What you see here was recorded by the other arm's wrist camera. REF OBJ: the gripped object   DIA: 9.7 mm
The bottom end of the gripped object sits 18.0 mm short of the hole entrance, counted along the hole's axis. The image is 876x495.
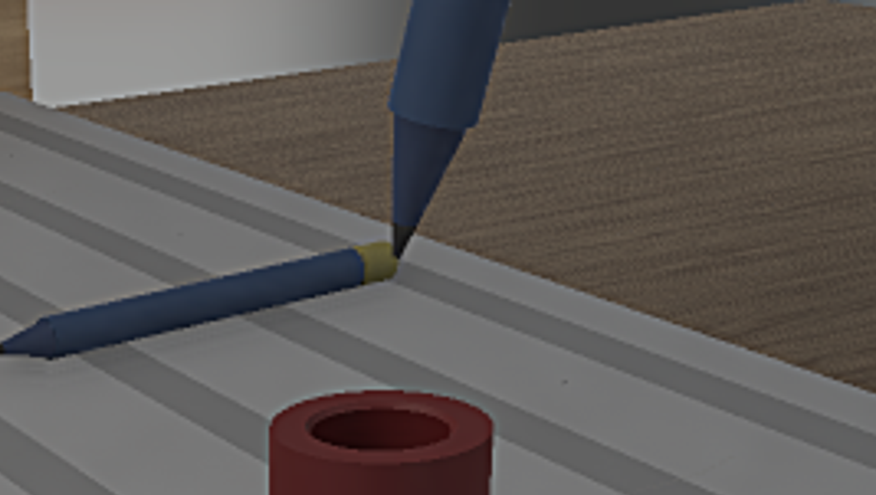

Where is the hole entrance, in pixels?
(380, 425)

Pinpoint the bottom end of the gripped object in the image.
(396, 256)

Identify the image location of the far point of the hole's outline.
(381, 402)

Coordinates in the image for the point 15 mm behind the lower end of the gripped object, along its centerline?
(430, 120)

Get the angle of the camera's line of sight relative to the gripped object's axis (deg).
71.7

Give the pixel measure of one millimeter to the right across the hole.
9.0

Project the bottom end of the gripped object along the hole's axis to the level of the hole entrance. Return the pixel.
(391, 413)

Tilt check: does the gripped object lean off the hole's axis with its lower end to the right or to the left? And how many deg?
12.2 deg left

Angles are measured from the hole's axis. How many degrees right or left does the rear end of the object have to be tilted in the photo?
12.2° left.

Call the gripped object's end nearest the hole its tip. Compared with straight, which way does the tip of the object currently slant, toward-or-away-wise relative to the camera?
Away from the camera

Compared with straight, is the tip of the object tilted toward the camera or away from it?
The tip is tilted 4.3° away from the camera.

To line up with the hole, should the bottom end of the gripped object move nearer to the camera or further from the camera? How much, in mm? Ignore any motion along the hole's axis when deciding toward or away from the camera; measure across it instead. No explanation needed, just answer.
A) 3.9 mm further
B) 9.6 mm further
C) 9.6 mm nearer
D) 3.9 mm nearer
D

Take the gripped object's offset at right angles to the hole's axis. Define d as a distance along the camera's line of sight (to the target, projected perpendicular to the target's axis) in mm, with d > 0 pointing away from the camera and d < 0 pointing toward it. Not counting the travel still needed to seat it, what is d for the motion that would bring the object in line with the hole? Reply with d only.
-3.9
